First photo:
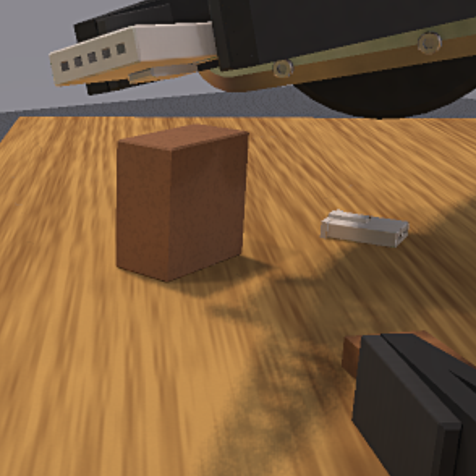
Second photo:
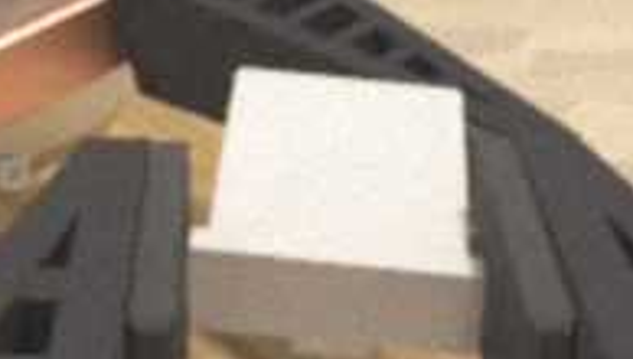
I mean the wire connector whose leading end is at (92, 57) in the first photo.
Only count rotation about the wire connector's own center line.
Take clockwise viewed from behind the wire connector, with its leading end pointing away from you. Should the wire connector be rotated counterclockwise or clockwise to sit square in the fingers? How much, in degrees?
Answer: counterclockwise, 4°
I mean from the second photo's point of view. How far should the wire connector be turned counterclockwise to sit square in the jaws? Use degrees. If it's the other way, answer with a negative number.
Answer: 4
